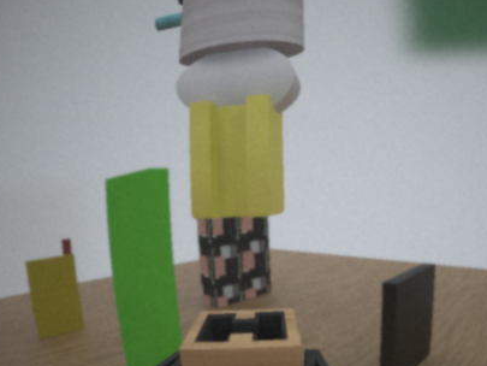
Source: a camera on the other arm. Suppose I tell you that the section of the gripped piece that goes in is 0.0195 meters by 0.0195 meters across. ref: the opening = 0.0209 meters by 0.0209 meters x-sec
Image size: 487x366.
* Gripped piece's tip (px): (241, 215)
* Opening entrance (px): (243, 325)
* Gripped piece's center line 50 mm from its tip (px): (239, 33)
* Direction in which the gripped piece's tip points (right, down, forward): [0.02, 0.99, 0.15]
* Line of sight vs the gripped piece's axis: 88°
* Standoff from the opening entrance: 29.0 mm
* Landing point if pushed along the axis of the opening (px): (247, 323)

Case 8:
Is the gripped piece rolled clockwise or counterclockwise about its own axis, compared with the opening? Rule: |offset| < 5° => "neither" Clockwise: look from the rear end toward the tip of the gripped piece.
Clockwise

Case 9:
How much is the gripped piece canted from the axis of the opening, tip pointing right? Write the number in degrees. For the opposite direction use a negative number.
0

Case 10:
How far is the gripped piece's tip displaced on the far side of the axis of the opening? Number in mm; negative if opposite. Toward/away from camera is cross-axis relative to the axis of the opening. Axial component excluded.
1.9

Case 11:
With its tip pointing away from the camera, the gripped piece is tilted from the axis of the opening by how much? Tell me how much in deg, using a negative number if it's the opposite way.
0

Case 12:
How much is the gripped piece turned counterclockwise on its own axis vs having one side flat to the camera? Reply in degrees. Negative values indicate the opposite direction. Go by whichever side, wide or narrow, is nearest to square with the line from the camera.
-16
